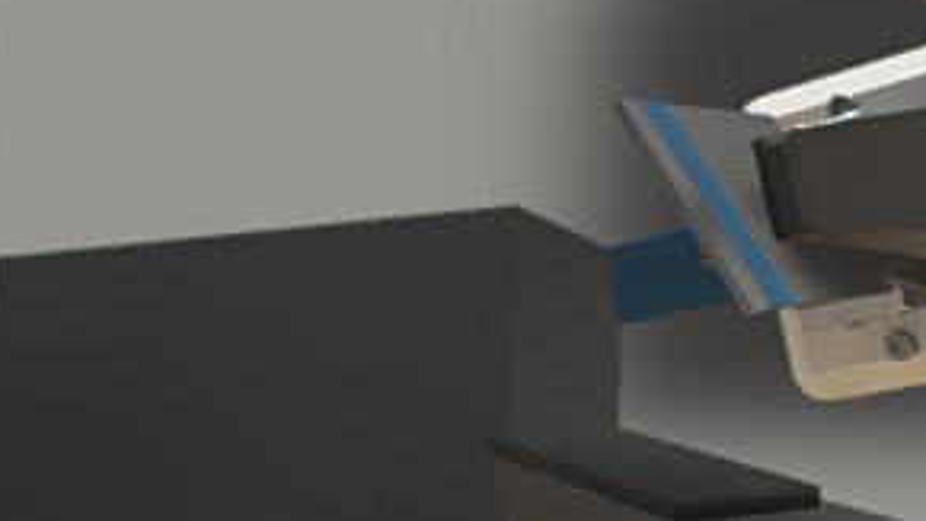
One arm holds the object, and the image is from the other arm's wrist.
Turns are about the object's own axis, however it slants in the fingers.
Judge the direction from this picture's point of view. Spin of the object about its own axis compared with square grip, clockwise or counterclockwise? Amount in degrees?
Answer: 22° counterclockwise
